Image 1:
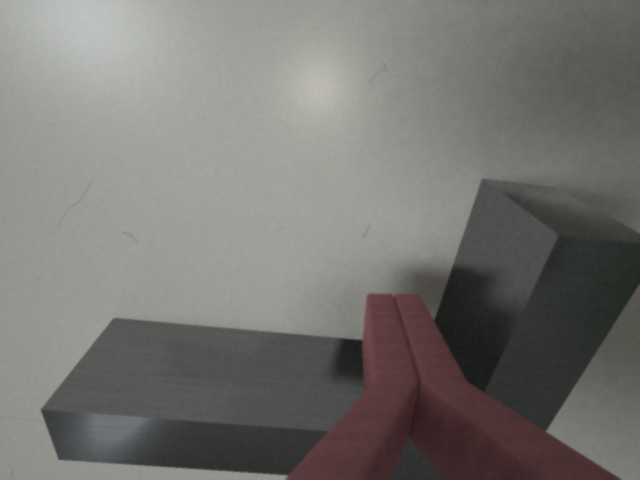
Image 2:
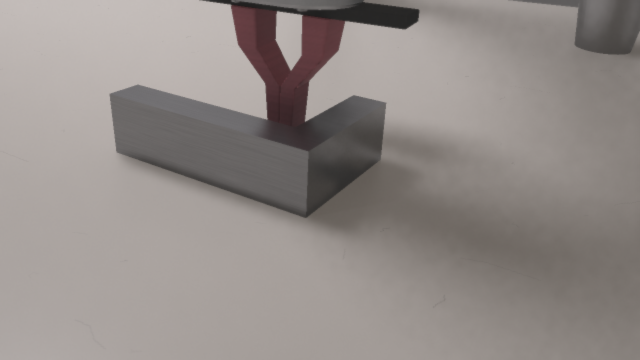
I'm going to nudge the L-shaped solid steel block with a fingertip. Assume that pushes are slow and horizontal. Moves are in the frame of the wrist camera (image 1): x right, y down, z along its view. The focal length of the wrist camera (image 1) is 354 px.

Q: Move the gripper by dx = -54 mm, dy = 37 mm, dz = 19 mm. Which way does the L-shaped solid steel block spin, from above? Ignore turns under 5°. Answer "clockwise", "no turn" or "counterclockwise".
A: counterclockwise

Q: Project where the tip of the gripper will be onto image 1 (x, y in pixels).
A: (204, 427)

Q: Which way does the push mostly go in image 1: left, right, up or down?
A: left

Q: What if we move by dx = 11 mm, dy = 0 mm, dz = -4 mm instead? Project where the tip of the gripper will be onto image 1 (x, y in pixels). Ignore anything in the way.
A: (439, 325)

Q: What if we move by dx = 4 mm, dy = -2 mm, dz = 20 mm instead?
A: (390, 302)
